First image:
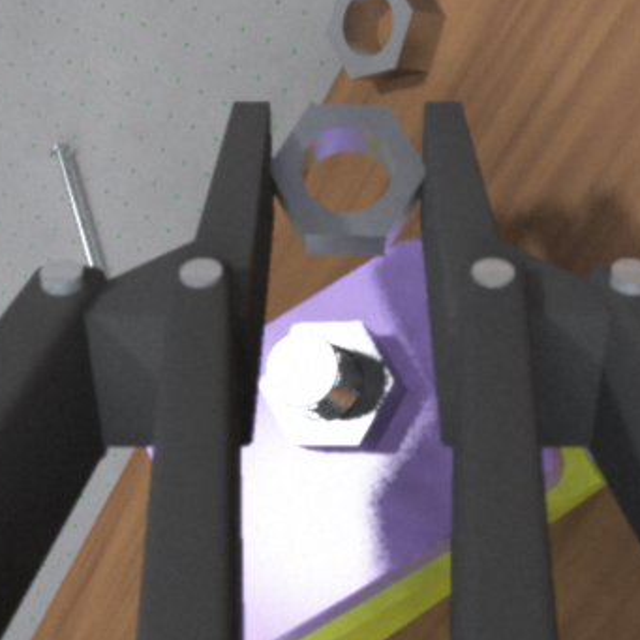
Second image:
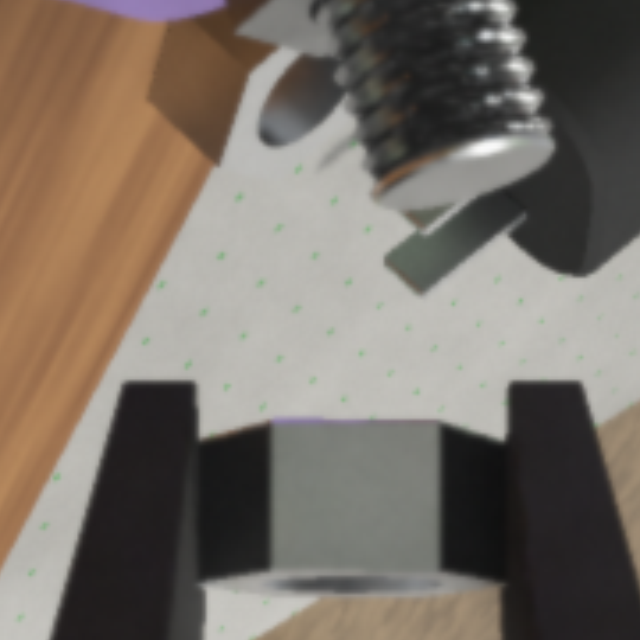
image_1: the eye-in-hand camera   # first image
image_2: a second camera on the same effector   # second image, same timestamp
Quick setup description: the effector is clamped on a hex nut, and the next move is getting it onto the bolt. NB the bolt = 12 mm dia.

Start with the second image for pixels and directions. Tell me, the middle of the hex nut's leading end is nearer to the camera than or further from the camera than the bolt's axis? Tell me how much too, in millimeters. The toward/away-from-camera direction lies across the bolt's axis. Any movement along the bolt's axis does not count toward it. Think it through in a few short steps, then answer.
The second image: leading end at (351, 439), bolt at (465, 178)
The first image: leading end at (347, 192), bolt at (301, 368)
Let g be the gap along the axis, d the offset away from the second image's camera, and s the offset to the right in the second image
s ≈ -11.9 mm
In the second image it looks 14.9 mm out along the axis: 0.97 g + 0.23 d + 0.01 s = 14.9
In the first image it looks -25.6 mm across the axis (down is positive): -0.82 d + 0.57 s = -25.6
Solving: g = 10.0 mm, d = 22.9 mm
So: 22.9 mm further
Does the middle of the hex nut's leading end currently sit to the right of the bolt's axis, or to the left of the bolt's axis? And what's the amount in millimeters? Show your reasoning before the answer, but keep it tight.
Leading end at (351, 439), bolt at (465, 178)
Gap along the axis ≈ 10.2 mm
Pushed straight on, it lands at (311, 302)
Its miss has a component of 181.6 px to the left
Scale that way ≈ 15.24 px/mm
Offset = 181.6 / 15.24 = 11.9 mm
So: 11.9 mm left
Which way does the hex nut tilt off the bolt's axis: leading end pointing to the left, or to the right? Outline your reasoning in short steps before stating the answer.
Leading end at (351, 439)
10 mm back along its center line: (351, 582)
If it were straight, that would be at (391, 576)
The difference has a component of 39.6 px to the left
At about 14.35 px/mm, that's 39.6 / 14.35 = 2.8 mm
Its rear end leans asin(2.8 / 10) = 16° that way, so its leading end points to the right
So: right
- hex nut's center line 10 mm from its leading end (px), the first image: (347, 169)
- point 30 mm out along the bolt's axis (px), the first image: (227, 327)
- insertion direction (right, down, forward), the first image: [0.28, 0.31, 0.91]
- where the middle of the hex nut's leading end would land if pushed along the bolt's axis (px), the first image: (365, 212)
